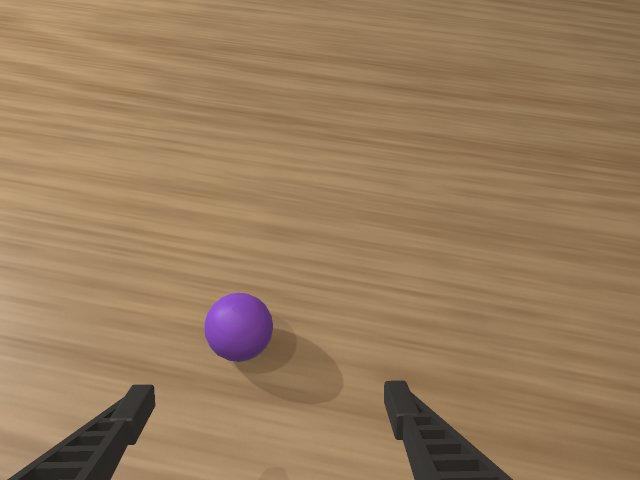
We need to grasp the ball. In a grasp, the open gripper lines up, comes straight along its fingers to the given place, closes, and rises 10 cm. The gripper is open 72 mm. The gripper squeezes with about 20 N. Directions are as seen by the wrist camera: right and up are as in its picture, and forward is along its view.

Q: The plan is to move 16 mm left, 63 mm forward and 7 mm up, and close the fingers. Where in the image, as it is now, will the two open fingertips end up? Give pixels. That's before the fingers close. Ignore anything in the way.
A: (162, 336) and (329, 334)

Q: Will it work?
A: No
